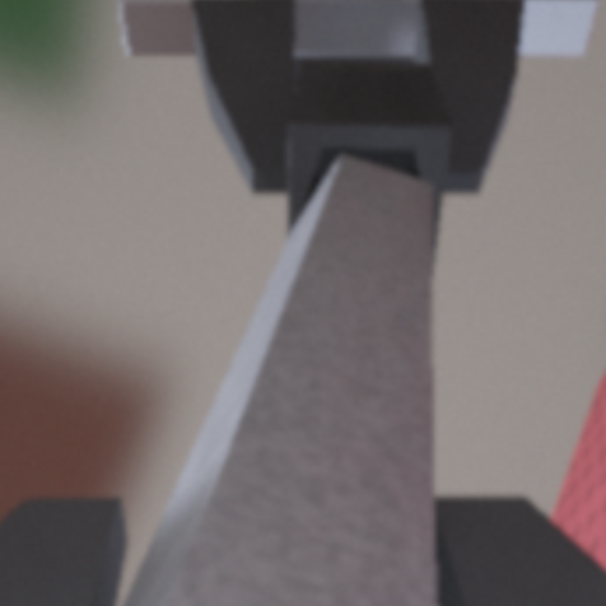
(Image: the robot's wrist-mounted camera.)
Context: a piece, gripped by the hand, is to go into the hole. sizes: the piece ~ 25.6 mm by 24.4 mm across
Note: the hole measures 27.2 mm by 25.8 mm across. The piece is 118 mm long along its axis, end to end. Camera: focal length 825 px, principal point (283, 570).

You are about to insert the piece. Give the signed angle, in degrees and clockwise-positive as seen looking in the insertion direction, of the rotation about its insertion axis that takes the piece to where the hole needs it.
-14°

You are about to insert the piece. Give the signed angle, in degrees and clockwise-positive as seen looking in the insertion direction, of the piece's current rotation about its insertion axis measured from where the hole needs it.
+14°

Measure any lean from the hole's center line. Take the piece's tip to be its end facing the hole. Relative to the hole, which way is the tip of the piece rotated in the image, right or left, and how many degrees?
Right, 4 degrees

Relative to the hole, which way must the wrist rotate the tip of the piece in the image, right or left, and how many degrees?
Left, 4 degrees

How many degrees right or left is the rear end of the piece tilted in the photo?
4° left.

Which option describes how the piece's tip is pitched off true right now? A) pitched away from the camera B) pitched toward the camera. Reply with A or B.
A

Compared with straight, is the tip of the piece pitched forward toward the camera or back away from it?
The tip is pitched back away from the camera.

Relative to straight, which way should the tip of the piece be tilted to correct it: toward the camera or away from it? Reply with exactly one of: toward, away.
toward

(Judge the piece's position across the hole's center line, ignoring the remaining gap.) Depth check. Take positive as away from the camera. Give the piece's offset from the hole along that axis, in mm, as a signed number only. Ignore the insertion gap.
-2.2

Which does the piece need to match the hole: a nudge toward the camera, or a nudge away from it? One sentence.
It needs a nudge away from the camera.

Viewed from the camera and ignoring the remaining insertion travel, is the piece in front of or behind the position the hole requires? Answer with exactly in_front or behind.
in_front
